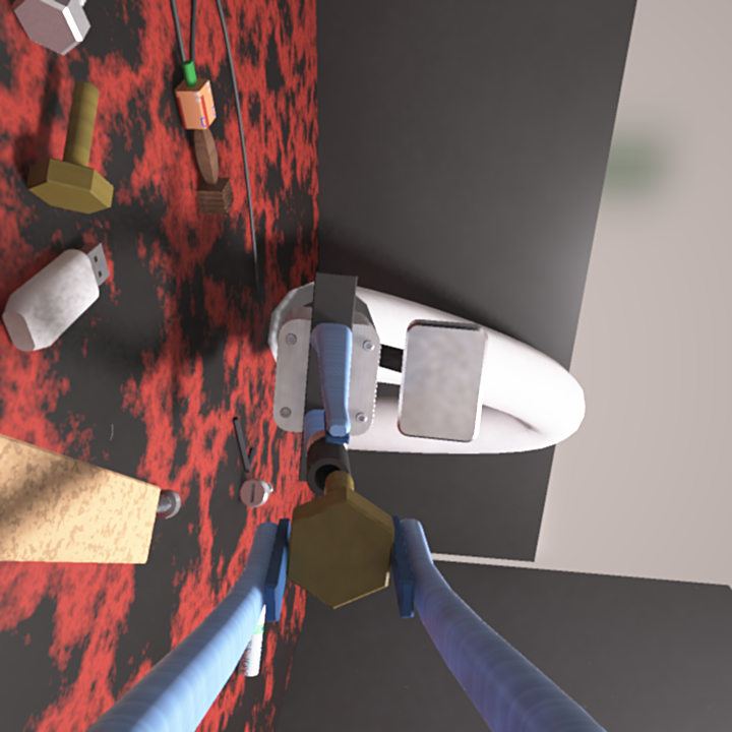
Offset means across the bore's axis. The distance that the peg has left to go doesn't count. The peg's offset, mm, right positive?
3 mm

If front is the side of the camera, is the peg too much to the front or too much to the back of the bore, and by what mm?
Too much to the front, 3 mm.

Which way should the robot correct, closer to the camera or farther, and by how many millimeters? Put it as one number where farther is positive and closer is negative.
+3 mm

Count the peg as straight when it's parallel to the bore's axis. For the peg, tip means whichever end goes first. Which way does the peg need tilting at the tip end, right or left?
Left

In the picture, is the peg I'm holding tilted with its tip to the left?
No
